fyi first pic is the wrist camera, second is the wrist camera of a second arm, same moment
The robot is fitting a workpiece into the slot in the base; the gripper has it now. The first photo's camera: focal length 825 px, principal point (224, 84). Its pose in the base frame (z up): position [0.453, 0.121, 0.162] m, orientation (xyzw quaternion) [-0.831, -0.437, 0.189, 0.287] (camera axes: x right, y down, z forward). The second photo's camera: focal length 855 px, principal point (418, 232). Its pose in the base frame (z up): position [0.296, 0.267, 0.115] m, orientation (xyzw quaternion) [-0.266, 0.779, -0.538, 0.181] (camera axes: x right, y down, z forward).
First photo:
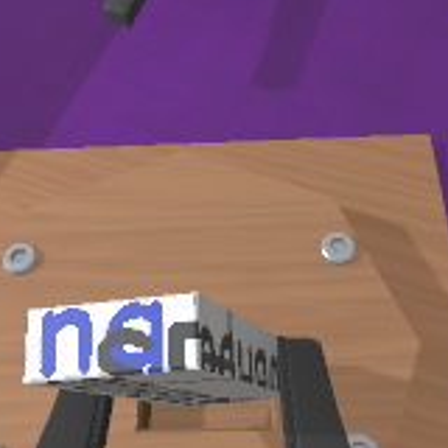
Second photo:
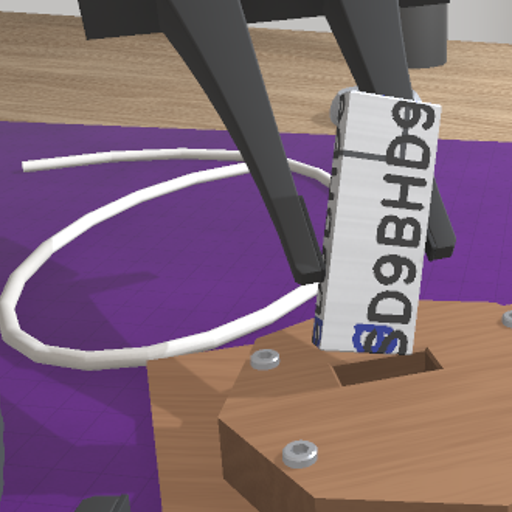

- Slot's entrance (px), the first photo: (206, 398)
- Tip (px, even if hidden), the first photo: (238, 376)
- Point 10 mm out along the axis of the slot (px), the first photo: (201, 377)
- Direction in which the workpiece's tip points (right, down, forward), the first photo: [0.27, 0.39, 0.88]
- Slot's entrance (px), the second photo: (385, 365)
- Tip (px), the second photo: (361, 349)
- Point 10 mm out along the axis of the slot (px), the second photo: (385, 325)
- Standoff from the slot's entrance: 5.8 mm
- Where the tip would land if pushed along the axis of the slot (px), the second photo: (362, 373)
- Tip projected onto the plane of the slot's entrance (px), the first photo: (239, 389)
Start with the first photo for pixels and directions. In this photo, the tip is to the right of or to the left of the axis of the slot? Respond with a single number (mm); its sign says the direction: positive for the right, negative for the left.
6.0
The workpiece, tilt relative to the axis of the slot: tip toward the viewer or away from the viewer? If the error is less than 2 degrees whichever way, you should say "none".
Away
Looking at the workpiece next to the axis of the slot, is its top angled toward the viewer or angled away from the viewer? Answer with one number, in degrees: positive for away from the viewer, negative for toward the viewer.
-13
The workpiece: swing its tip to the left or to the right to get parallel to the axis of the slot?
Left
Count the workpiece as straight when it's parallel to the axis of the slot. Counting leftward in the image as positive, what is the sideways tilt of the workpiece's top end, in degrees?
15°
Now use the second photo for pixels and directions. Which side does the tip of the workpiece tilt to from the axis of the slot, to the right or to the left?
Left
